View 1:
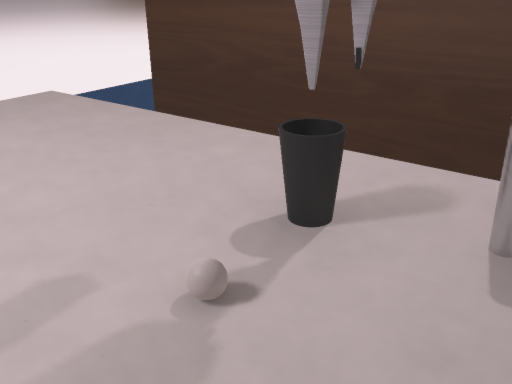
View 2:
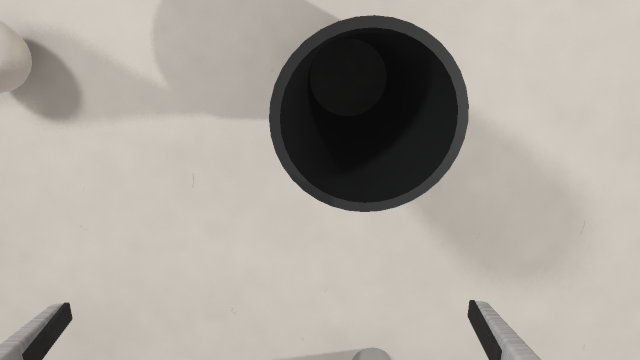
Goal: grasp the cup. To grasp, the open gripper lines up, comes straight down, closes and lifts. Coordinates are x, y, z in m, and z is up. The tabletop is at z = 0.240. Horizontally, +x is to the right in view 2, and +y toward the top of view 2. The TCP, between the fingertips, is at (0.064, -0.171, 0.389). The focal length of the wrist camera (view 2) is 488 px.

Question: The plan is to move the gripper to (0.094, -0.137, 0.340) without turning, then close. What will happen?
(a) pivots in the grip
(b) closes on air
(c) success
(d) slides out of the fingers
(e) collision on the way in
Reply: b
